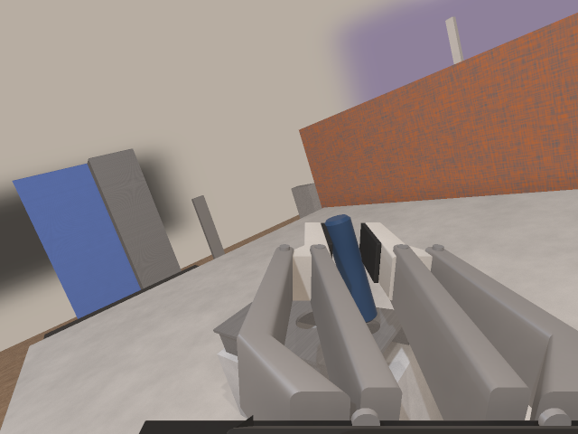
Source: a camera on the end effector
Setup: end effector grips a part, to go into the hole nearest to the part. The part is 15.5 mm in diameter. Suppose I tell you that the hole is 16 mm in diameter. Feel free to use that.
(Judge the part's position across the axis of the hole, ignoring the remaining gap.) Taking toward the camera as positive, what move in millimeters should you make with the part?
-4 mm
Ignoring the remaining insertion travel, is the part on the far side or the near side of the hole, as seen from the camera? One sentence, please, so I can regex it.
It is on the near side.
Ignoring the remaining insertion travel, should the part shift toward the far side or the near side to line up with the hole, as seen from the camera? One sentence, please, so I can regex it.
It should shift toward the far side.
